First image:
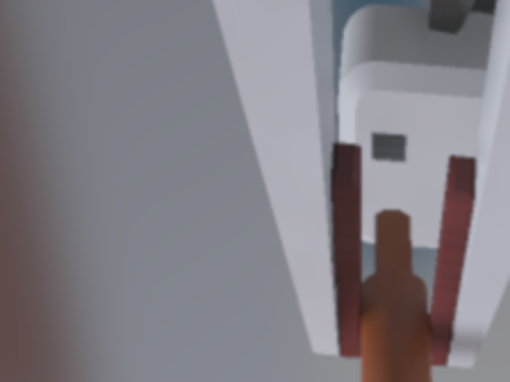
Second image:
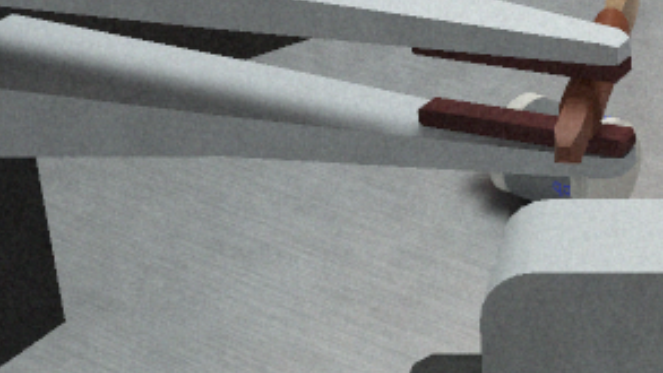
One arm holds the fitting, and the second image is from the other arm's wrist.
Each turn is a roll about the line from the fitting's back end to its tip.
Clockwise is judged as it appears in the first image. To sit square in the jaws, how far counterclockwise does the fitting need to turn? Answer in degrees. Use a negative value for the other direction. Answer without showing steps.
-2

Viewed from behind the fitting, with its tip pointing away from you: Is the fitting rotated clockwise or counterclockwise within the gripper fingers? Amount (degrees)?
counterclockwise, 2°

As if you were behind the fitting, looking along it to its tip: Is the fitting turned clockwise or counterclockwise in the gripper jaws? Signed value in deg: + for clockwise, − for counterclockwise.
-2
